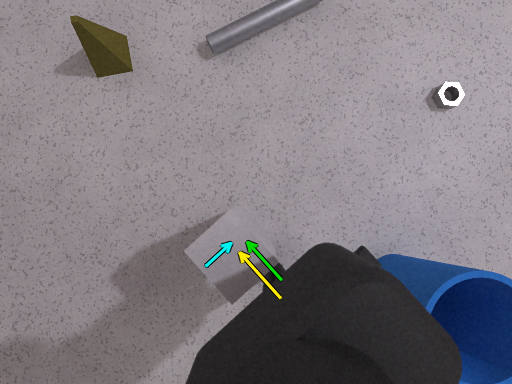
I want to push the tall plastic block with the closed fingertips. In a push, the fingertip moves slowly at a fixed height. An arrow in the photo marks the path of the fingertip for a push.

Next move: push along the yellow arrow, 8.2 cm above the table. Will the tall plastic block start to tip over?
Yes.
